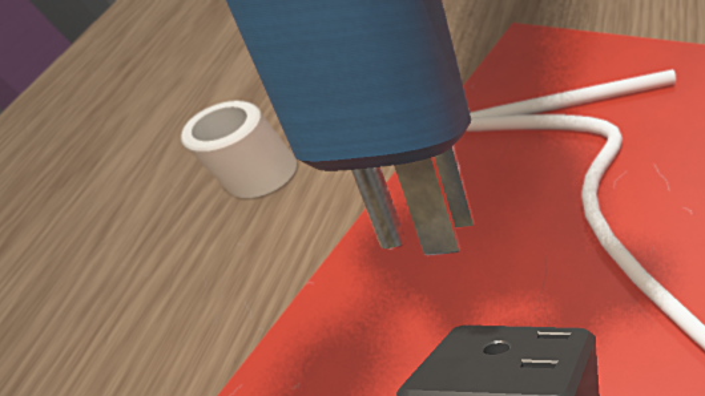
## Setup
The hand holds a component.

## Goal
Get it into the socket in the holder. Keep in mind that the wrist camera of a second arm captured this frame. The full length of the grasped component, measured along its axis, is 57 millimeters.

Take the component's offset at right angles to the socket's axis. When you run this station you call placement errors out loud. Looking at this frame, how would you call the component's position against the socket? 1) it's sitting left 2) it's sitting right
1

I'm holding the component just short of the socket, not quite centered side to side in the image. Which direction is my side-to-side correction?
Rightward.

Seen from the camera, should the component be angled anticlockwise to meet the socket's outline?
No

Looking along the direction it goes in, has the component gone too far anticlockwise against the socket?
Yes

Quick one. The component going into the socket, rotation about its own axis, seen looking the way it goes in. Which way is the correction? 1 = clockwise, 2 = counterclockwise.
1

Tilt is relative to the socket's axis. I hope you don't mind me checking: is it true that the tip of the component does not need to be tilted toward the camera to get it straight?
No

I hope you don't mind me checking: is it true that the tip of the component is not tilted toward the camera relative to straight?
Yes

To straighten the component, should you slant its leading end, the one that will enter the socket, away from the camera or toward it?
toward

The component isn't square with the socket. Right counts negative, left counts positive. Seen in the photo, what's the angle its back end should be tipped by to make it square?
-5°
